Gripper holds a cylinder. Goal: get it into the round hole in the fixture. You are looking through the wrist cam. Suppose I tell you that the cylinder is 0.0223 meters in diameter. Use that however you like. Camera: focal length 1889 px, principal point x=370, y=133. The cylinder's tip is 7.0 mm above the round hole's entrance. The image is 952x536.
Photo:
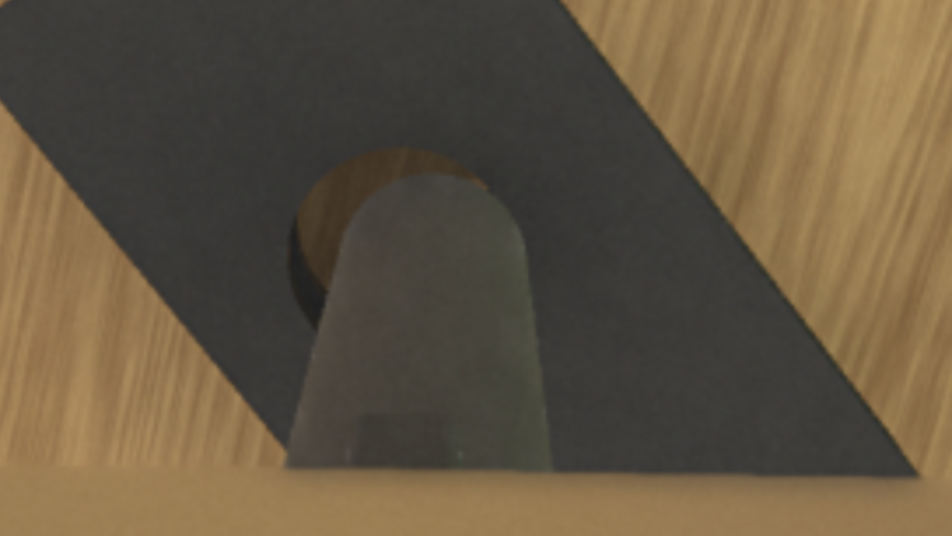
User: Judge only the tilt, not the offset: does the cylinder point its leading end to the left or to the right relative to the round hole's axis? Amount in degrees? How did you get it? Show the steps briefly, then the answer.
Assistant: Leading end at x=432, y=265
50 mm back along its center line: x=423, y=401
If it were straight, that would be at x=436, y=402
The difference has a component of 13.0 px to the left
At about 10.71 px/mm, that's 13.0 / 10.71 = 1.2 mm
Its back end leans asin(1.2 / 50) = 1° that way, so its leading end points to the right
Answer: 1° right
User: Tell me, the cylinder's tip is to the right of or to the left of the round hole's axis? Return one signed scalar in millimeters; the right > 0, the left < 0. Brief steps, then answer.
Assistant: Leading end at x=432, y=265, round hole at x=400, y=258
Gap along the axis ≈ 7.0 mm
Pushed straight in, it lands at x=432, y=250
Its miss has a component of 31.8 px to the right
Scale that way ≈ 8.13 px/mm
Offset = 31.8 / 8.13 = 3.9 mm
Answer: 3.9
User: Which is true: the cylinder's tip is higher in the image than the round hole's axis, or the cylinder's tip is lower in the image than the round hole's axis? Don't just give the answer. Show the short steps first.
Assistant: Leading end at x=432, y=265, round hole at x=400, y=258
Gap along the axis ≈ 7.0 mm
Pushed straight in, it lands at x=432, y=250
Its miss has a component of 8.8 px toward the top of the picture
Scale that way ≈ 7.89 px/mm
Offset = 8.8 / 7.89 = 1.1 mm
Answer: Higher
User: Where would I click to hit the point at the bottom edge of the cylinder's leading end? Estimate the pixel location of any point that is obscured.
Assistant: x=432, y=354
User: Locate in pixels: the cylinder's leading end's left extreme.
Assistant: x=339, y=263
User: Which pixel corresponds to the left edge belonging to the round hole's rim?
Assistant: x=287, y=258
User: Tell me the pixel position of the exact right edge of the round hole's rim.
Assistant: x=514, y=259
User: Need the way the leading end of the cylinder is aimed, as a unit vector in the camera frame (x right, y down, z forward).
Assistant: [0.05, -0.19, 0.98]
